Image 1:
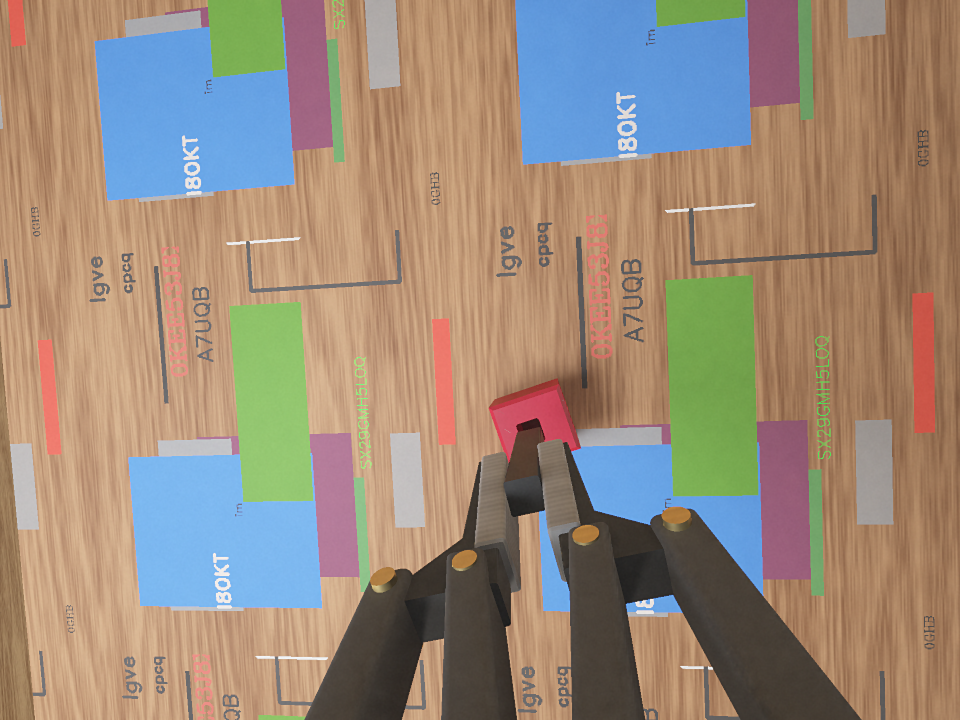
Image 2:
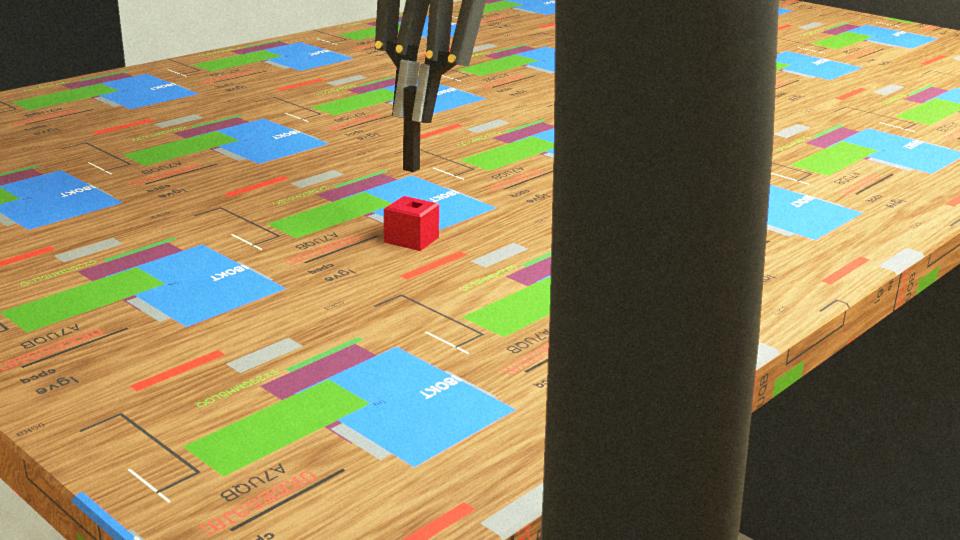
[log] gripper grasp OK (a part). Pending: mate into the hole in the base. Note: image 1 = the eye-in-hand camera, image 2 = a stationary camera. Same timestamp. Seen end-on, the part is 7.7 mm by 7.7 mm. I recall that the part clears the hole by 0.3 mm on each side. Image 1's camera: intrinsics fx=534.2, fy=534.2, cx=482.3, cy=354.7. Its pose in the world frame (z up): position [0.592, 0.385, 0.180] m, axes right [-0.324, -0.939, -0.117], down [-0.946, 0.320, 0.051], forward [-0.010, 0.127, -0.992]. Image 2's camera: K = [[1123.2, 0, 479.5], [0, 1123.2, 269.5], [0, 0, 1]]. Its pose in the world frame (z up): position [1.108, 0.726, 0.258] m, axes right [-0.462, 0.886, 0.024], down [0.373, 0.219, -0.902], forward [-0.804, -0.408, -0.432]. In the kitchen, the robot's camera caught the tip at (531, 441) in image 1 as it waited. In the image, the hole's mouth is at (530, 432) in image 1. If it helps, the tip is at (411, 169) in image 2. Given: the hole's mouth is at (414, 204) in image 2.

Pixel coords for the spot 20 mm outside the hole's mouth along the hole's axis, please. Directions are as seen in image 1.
(528, 445)
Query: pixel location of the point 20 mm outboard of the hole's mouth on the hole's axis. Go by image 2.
(414, 174)
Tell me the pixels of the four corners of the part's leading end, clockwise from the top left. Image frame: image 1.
(515, 432), (540, 426), (546, 451), (522, 456)
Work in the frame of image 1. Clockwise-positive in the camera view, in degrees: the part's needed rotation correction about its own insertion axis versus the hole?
-5°
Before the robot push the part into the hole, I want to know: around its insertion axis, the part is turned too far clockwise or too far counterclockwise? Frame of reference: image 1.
Too far clockwise
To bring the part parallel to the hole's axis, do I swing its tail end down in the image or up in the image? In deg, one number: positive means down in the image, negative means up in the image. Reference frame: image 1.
-1
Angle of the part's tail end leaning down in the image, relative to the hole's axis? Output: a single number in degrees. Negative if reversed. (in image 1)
1
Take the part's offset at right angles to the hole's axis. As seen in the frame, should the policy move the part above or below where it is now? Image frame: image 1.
Below
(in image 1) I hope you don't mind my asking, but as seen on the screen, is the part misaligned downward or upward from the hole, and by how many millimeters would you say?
Upward, 1.7 mm
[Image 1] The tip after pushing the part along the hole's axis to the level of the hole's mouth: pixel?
(533, 427)
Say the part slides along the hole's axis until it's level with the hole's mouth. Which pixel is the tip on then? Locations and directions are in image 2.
(411, 205)
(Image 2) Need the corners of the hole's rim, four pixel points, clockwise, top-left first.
(405, 205), (412, 201), (423, 203), (417, 208)
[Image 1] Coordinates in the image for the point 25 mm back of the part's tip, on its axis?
(528, 463)
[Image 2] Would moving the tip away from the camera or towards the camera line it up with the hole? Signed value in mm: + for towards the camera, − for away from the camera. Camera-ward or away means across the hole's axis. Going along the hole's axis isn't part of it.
-0.5
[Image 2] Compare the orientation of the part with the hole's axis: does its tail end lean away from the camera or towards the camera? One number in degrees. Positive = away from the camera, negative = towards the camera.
0
